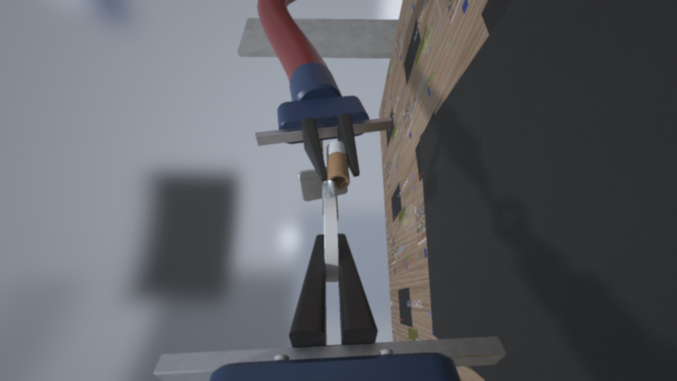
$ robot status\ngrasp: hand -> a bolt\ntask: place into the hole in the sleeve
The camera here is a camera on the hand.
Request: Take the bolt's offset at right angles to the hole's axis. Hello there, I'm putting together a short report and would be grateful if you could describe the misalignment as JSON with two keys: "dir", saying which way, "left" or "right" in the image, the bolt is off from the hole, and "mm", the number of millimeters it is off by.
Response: {"dir": "left", "mm": 6.8}
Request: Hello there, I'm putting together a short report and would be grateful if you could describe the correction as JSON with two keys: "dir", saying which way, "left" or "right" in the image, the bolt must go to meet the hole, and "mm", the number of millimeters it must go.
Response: {"dir": "right", "mm": 6.8}
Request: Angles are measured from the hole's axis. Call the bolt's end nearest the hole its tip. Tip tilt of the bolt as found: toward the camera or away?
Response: As found, the tip is tilted 11.0° away from the camera.
